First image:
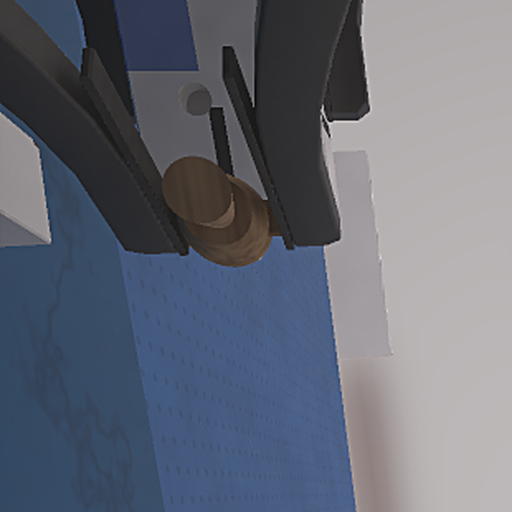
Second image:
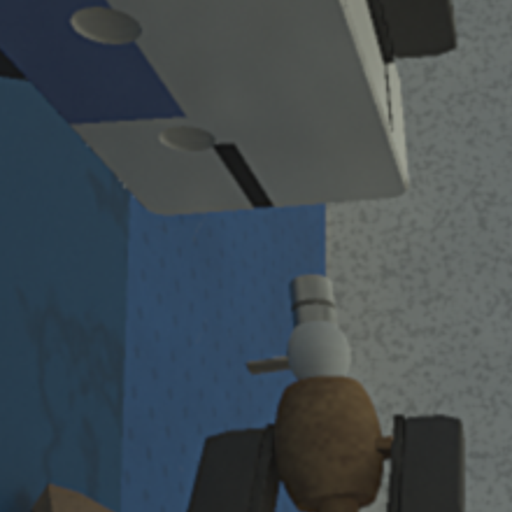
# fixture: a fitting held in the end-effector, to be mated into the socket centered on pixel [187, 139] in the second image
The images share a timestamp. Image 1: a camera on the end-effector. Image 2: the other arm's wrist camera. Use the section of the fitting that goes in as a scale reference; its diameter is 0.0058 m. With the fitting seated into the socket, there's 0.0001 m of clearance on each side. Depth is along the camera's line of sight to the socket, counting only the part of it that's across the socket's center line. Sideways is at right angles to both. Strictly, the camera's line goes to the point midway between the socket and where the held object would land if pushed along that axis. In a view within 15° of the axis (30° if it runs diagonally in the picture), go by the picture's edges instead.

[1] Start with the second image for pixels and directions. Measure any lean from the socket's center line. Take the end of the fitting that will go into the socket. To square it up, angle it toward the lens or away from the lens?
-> Toward the lens
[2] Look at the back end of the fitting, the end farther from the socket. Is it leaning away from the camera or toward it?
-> Toward it
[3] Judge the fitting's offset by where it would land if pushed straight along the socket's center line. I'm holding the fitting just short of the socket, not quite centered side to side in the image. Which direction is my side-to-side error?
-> Rightward.
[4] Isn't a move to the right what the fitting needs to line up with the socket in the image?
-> No
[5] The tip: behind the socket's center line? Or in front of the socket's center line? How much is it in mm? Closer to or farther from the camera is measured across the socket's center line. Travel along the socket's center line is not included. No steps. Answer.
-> 26 mm behind
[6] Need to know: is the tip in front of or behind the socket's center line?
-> Behind
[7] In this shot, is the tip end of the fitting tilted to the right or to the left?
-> It's tilted to the left.
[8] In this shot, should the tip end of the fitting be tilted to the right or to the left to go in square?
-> It should be tilted to the right.
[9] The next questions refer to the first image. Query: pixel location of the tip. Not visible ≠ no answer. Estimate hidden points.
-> (249, 247)
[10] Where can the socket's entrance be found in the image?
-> (195, 98)
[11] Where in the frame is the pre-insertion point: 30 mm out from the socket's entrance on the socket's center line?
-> (142, 46)
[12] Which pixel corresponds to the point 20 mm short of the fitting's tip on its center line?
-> (231, 226)
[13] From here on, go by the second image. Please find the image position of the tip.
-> (310, 283)
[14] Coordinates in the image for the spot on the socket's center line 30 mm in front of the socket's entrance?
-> (199, 387)
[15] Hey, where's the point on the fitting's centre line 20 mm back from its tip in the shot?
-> (326, 416)
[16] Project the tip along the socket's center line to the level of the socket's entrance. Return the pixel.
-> (306, 232)
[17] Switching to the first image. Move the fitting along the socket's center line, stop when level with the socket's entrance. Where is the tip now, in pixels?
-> (257, 250)
